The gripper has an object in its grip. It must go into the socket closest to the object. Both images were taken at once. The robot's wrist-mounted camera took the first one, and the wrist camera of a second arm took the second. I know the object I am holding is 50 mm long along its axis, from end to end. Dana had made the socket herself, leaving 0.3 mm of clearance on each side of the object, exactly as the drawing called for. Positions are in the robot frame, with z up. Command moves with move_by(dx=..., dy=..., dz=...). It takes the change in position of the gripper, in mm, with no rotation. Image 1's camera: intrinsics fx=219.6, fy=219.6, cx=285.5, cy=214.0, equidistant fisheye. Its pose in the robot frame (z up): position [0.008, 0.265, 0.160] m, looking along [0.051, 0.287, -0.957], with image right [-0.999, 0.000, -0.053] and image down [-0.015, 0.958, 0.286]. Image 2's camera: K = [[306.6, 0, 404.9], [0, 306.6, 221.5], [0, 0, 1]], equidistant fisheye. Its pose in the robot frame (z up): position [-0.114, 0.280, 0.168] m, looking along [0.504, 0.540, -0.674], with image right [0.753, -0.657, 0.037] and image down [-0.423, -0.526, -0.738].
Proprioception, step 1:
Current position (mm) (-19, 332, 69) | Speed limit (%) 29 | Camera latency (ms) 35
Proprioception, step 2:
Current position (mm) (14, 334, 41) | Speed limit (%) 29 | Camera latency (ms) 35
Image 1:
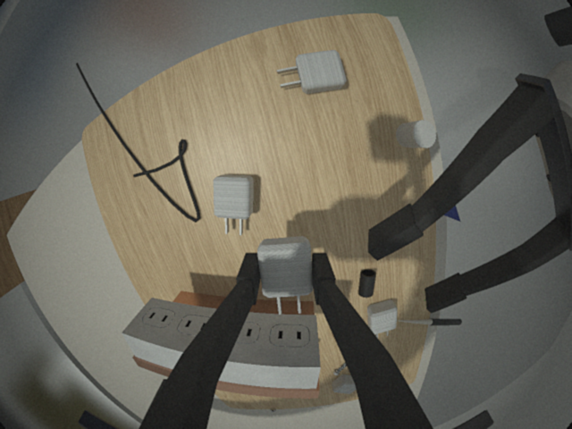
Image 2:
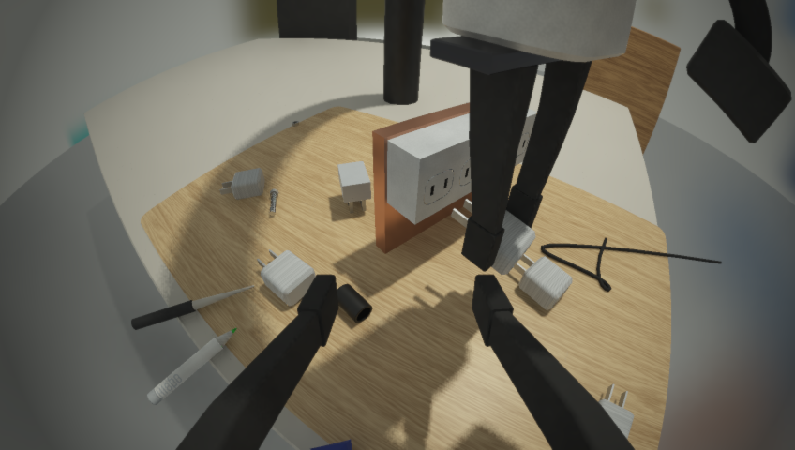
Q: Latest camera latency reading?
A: 35 ms

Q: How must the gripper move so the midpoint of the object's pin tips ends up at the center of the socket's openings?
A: move_by(dx=0, dy=18, dz=6)

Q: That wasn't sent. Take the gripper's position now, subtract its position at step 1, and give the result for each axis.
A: (33, 2, -28)

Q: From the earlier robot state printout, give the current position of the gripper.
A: (14, 334, 41)
